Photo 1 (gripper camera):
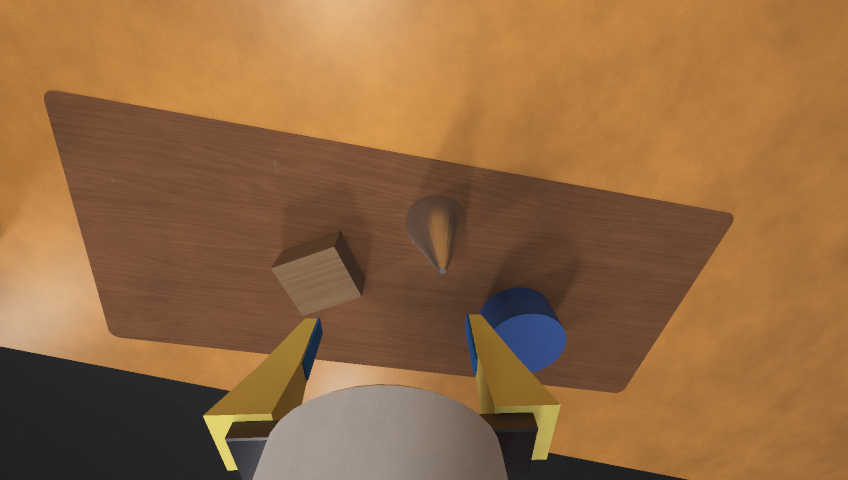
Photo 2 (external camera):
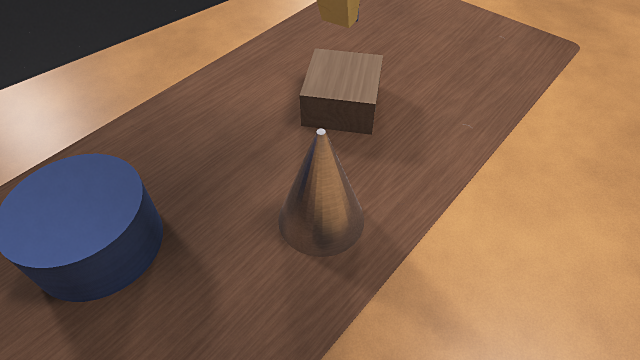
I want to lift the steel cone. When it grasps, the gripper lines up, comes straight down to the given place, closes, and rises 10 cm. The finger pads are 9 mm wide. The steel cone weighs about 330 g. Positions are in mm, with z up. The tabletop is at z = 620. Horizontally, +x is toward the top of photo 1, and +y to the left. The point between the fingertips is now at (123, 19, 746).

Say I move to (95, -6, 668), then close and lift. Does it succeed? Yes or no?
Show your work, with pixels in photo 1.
Open fingertips: (390, 277) and (484, 275)
Their height above the table: 48 mm
Way in: clear.
Between the pads: nothing. They close 4 mm to the side of it.
Answer: No

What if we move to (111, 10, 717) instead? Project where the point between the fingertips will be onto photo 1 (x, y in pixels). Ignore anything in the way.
(413, 304)

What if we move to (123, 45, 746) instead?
(334, 324)

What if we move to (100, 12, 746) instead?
(409, 361)

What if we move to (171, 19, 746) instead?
(389, 226)

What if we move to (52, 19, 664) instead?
(402, 323)

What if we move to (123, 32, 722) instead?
(368, 291)

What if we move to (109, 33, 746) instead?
(363, 349)

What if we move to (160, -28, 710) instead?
(490, 213)
